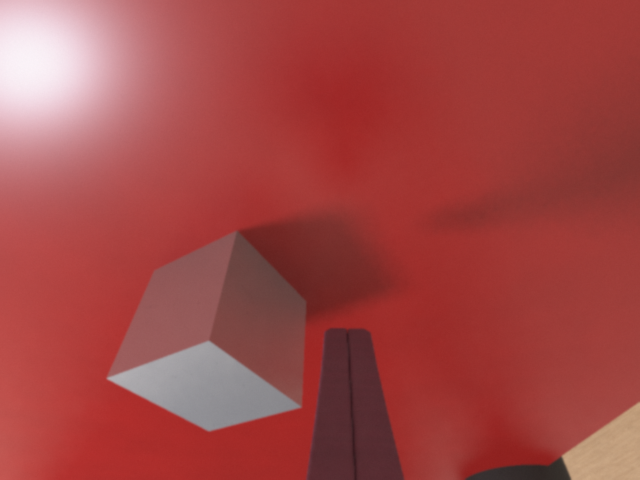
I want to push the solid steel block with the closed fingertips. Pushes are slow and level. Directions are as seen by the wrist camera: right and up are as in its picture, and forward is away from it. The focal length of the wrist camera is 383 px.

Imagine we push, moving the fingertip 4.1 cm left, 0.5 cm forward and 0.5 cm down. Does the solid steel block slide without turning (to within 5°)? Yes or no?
No

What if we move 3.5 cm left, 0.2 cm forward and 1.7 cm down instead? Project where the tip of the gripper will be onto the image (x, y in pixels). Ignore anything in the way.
(231, 387)

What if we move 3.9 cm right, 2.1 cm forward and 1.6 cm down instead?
(455, 362)

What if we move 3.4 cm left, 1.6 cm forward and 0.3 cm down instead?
(243, 328)

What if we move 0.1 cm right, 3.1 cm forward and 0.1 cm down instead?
(344, 314)
